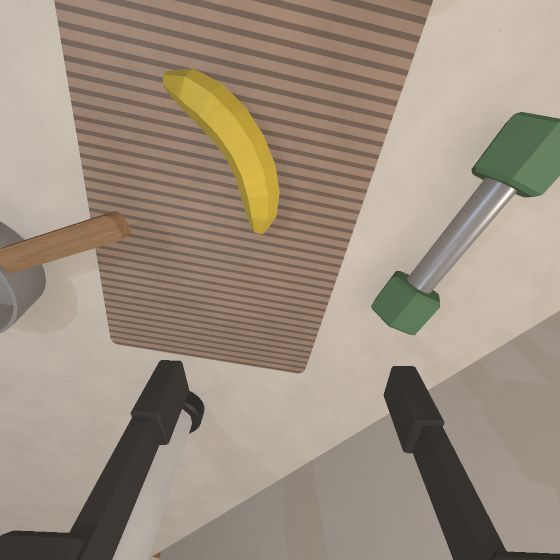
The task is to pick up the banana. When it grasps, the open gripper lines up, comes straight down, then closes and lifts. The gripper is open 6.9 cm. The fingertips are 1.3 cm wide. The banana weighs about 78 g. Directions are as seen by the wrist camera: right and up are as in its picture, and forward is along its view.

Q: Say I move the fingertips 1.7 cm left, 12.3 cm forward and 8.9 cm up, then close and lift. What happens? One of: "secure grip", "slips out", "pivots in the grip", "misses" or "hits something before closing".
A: misses

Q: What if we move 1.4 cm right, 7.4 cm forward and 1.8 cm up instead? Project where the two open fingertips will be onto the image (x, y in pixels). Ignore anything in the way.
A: (251, 305) and (362, 307)
